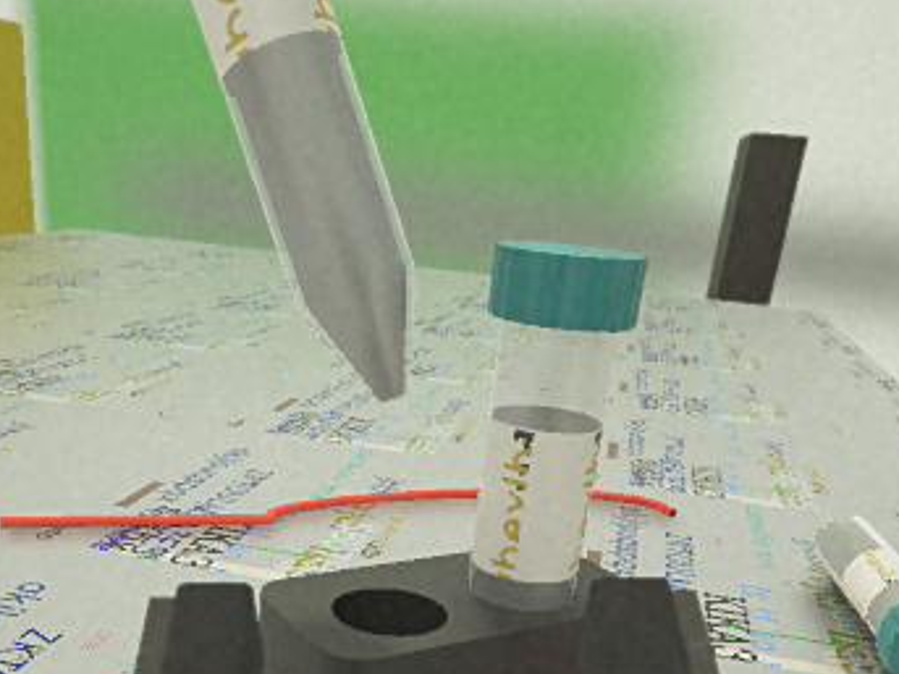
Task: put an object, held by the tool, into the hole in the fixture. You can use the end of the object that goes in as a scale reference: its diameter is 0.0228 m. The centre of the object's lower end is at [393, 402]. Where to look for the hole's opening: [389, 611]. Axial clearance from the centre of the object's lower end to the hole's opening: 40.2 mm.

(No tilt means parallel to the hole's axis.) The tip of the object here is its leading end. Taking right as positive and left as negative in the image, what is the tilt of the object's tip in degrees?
23.9°

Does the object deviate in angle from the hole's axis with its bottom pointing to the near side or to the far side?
Near side

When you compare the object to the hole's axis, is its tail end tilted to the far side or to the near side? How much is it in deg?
16.3° to the far side

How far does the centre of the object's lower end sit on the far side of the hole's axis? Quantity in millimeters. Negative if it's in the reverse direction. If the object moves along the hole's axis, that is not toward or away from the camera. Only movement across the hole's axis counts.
5.1

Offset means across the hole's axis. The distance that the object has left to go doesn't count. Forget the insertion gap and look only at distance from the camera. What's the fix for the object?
Move it toward the camera.

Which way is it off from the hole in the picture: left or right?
Left

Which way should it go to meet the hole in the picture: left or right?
Right

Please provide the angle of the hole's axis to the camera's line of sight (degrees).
66.2

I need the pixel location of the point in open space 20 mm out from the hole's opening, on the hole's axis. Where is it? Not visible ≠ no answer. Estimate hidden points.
[398, 515]

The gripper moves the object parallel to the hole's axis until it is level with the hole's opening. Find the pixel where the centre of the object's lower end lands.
[376, 600]

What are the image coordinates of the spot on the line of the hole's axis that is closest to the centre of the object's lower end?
[408, 409]
